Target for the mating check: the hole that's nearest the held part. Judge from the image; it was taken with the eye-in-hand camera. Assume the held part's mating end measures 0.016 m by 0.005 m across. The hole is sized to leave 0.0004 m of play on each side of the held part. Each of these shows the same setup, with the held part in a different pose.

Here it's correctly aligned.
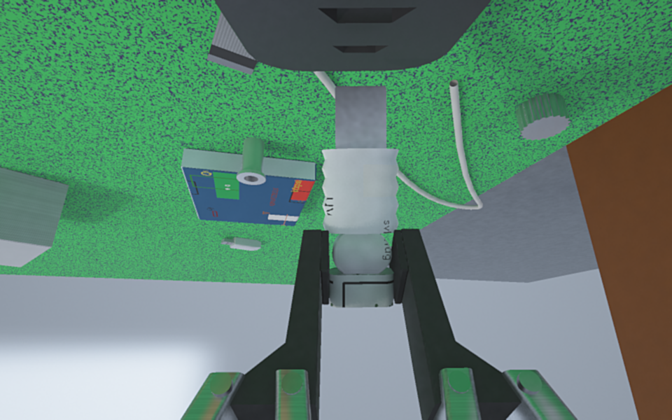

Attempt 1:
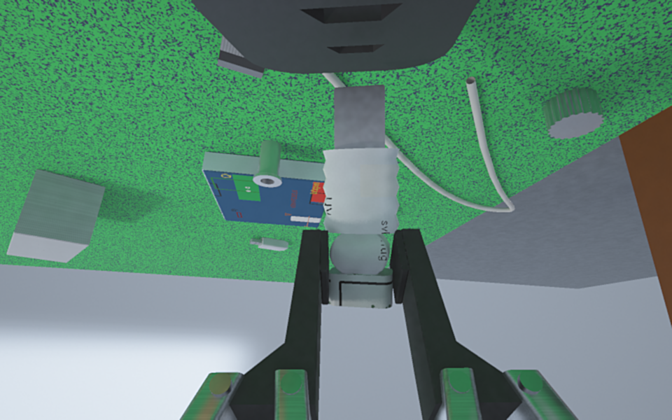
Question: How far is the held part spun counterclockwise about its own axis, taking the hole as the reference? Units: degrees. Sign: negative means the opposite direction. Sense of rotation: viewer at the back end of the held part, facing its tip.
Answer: 5.3

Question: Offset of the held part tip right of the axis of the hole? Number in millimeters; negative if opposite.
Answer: 1

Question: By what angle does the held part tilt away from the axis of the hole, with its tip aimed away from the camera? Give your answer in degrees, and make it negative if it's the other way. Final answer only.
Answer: 0.0

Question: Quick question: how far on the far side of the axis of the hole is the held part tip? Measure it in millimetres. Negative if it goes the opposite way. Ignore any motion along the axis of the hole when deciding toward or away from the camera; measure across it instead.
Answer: 4

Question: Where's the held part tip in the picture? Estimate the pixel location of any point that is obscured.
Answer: (360, 88)

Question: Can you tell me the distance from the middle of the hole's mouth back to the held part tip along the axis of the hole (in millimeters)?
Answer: 10 mm

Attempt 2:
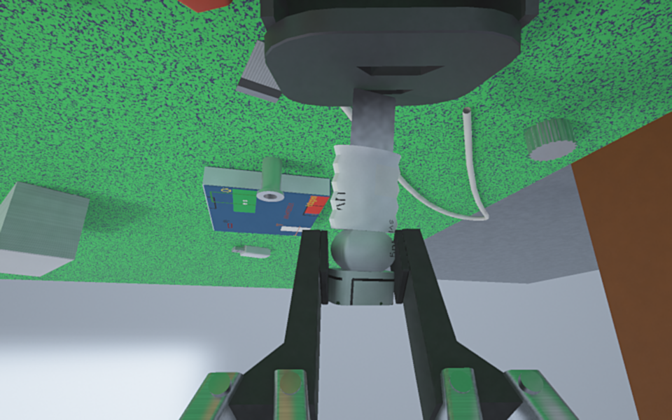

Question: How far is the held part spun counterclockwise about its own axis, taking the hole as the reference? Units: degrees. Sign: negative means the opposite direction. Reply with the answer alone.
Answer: -22.0

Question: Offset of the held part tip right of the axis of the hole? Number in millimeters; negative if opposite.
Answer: -5

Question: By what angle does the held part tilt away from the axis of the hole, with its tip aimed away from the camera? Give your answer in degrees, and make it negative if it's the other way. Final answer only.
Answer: 9.0

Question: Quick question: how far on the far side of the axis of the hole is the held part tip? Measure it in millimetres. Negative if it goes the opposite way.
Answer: -2

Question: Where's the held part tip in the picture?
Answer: (371, 95)

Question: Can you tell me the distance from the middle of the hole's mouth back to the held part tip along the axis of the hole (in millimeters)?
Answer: 1 mm

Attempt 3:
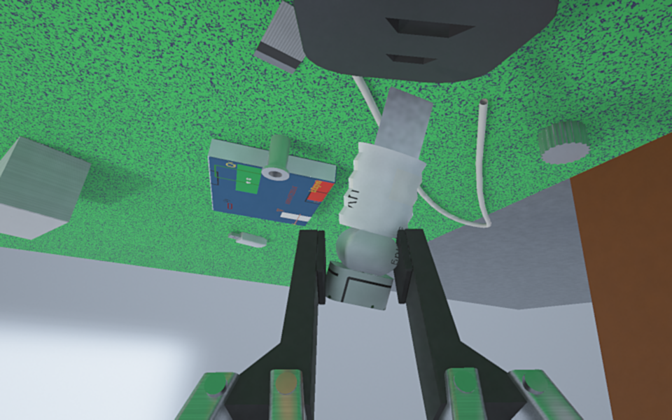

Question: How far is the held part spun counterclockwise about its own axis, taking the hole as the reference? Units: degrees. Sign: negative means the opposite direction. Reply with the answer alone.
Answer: -14.7

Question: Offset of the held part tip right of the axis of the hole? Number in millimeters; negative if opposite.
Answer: 1

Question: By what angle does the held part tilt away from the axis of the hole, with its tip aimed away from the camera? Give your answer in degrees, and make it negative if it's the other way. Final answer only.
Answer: 4.1

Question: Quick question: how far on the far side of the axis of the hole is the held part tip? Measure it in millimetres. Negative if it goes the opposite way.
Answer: -3

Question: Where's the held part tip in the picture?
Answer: (408, 96)

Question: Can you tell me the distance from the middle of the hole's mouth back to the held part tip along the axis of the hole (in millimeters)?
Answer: 13 mm

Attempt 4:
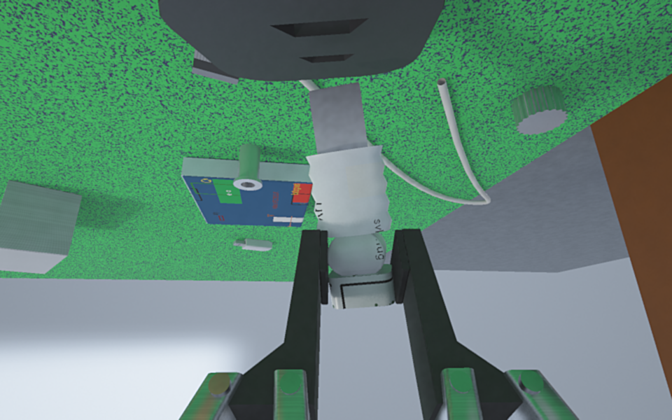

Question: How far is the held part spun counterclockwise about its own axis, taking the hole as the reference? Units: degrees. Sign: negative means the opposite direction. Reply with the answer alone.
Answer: 6.8

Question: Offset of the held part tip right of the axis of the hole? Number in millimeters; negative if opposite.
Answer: 2

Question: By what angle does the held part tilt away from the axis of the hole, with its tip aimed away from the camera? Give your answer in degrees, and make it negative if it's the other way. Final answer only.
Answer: -2.1

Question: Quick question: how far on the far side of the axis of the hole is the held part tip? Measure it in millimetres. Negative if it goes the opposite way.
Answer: -2

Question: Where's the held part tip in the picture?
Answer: (334, 88)

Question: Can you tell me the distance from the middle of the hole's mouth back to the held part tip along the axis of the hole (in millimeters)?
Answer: 10 mm

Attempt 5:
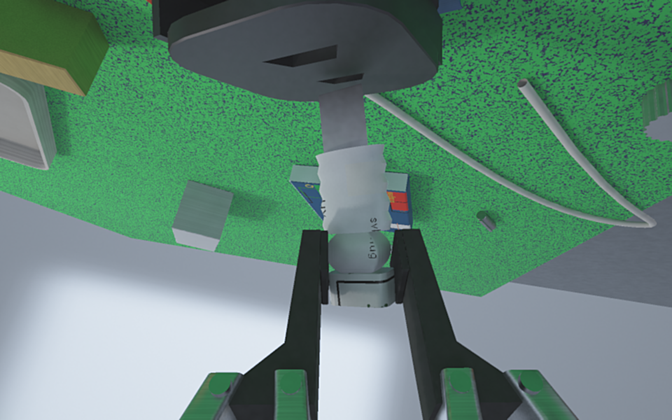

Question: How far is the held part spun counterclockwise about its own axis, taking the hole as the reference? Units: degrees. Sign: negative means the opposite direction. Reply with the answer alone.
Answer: -0.6

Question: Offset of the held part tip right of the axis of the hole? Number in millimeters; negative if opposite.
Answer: 0

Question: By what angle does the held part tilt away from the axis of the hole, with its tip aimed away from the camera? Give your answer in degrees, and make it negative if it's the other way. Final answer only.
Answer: 3.3

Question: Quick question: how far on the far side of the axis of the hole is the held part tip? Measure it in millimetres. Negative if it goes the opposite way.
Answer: 0

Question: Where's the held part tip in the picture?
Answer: (342, 91)

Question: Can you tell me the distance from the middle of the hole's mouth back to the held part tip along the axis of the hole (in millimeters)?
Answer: 4 mm
